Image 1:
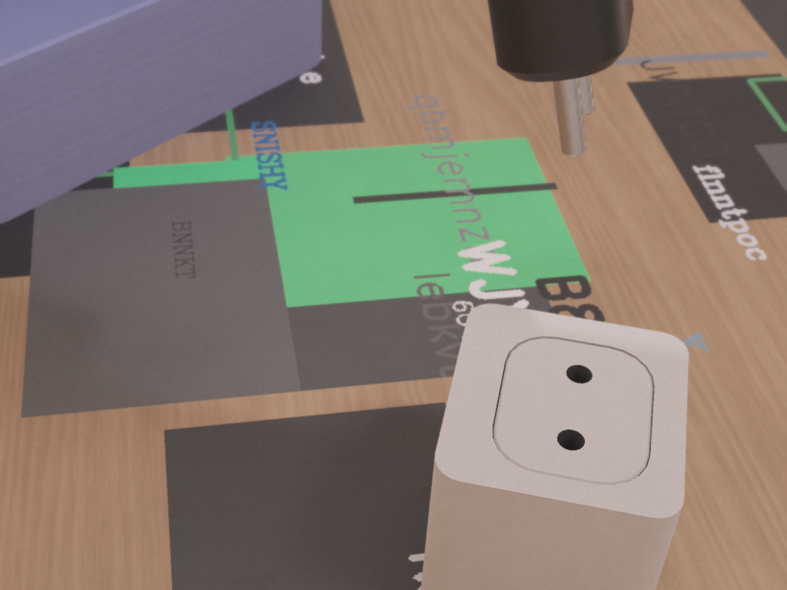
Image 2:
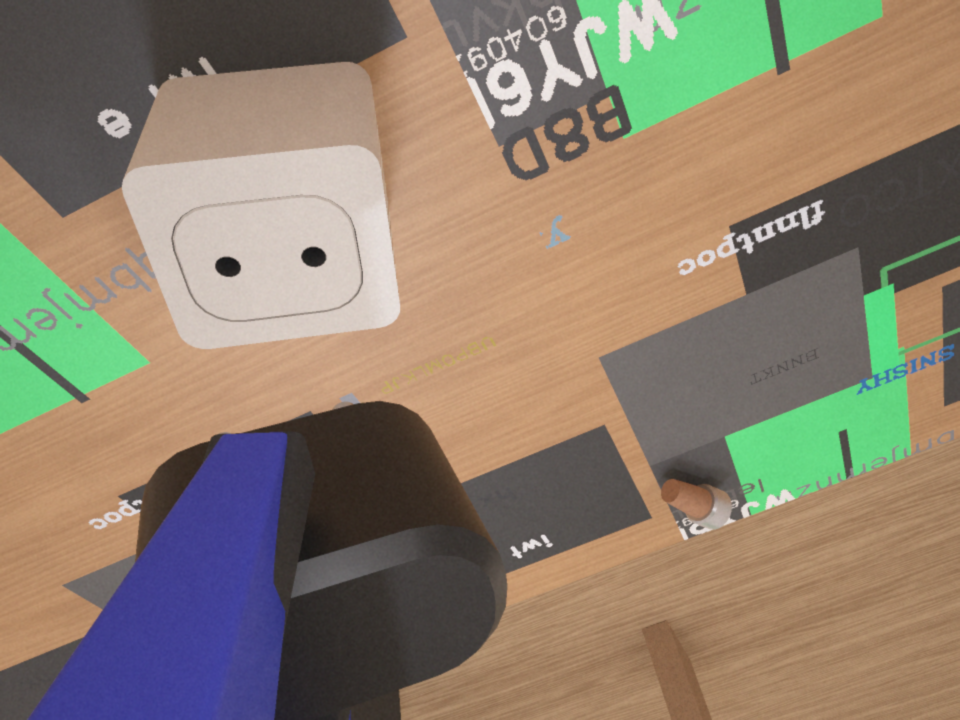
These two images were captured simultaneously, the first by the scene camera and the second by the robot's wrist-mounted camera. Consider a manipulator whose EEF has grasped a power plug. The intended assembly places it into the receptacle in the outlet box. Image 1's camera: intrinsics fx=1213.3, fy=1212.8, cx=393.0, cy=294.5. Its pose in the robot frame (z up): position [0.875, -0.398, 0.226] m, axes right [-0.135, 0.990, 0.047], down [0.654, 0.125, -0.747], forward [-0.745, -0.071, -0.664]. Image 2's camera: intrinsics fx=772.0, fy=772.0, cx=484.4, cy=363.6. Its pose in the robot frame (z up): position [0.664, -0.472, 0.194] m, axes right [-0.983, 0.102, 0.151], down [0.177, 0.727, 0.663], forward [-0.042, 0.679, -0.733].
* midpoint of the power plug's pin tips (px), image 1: [579, 131]
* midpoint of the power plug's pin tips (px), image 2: [285, 427]
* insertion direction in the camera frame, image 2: [-0.15, -0.66, 0.73]
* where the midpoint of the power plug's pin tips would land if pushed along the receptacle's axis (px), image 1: [536, 373]

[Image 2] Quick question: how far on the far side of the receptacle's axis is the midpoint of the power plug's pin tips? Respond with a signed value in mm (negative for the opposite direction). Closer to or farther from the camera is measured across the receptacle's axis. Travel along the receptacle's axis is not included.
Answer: -11

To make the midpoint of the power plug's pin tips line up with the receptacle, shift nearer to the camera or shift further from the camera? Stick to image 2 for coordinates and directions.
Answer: further
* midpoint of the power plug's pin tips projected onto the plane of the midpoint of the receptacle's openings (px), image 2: [296, 223]

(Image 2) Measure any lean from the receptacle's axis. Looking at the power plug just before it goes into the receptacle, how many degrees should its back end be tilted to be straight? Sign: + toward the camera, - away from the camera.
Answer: -18°

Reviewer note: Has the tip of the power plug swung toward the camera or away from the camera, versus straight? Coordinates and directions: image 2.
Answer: The tip has swung 18° away from the camera.
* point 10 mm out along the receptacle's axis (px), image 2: [268, 288]
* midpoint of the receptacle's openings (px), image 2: [271, 261]
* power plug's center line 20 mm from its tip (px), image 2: [300, 496]
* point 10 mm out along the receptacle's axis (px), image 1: [582, 371]
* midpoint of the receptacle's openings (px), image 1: [575, 406]
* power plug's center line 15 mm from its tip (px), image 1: [569, 50]

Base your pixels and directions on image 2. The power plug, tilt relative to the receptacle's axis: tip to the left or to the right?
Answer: left

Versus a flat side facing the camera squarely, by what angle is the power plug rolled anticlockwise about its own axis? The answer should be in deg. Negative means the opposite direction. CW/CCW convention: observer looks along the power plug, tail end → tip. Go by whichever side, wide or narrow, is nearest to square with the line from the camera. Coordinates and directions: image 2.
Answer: 2
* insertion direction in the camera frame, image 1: [-0.05, 0.75, 0.66]

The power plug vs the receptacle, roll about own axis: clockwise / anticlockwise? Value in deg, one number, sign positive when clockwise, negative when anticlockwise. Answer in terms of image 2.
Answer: 0
